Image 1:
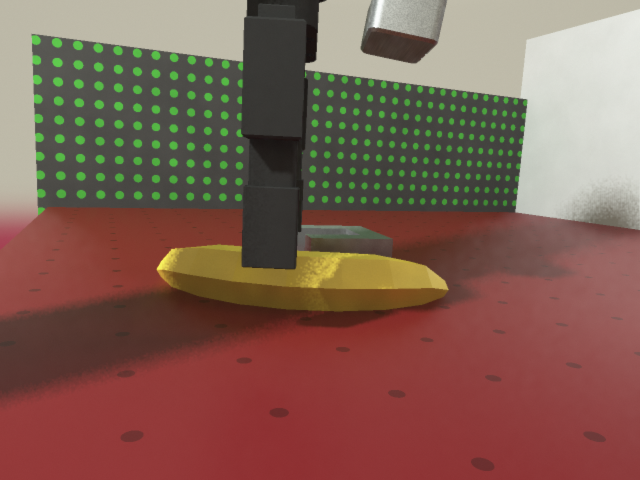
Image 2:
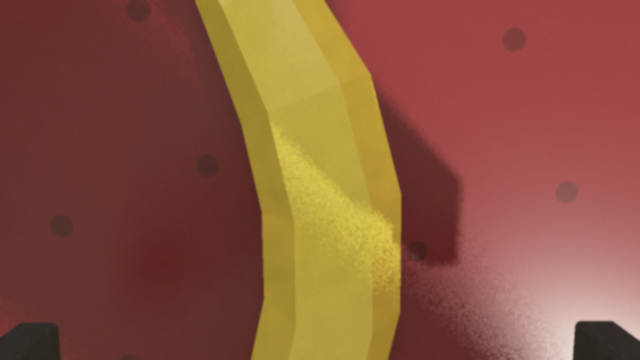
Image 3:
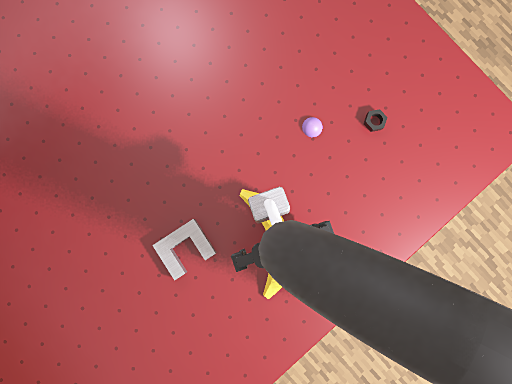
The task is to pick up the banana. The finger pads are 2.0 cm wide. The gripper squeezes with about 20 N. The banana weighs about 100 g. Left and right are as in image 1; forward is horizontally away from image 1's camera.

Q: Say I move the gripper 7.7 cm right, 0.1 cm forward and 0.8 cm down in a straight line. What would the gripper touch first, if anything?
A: Nothing
